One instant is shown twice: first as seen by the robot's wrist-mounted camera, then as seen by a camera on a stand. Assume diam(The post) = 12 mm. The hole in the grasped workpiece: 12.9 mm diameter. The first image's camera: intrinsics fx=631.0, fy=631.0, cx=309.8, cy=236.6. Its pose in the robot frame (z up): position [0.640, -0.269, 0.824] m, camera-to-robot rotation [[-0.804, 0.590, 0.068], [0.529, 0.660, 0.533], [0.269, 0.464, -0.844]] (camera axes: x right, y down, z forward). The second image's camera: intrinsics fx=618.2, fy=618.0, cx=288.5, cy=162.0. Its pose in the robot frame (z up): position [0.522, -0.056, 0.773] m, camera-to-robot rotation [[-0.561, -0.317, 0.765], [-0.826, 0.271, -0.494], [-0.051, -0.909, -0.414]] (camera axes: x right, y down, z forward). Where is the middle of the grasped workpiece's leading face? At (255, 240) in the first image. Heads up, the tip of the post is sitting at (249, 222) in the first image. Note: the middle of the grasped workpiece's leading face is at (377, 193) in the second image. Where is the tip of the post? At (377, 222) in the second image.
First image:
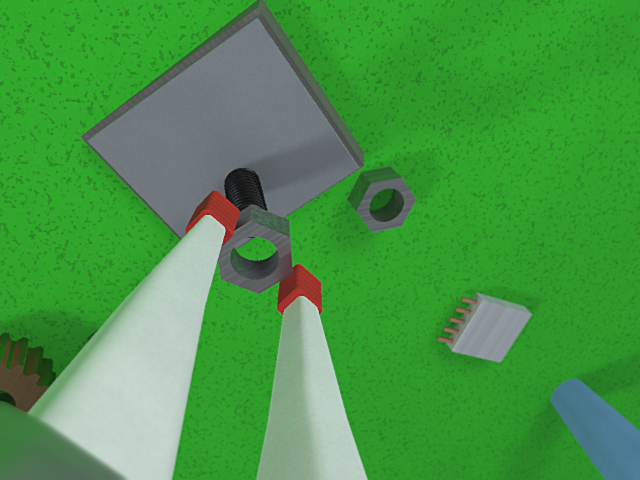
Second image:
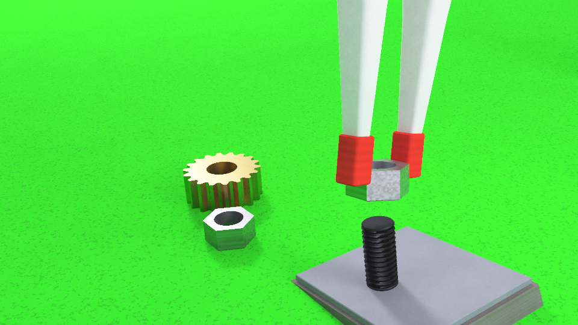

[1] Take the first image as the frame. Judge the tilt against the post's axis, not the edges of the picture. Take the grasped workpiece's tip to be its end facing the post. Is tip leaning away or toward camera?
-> away
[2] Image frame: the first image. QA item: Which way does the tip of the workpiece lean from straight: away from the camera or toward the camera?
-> The tip leans 6° away from the camera.
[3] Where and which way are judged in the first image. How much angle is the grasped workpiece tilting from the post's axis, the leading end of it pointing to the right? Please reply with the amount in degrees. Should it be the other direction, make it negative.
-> 7
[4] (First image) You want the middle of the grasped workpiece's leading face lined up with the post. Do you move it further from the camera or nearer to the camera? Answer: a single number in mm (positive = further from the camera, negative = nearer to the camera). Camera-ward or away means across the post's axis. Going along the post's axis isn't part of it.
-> 0
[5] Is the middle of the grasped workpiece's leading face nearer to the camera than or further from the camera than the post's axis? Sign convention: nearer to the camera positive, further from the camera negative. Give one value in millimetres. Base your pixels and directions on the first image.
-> 0
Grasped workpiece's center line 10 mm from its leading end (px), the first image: (254, 258)
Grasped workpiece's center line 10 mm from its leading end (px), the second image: (377, 165)
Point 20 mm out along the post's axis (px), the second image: (373, 169)
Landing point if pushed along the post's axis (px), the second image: (379, 223)
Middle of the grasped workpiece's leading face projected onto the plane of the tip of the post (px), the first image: (252, 220)
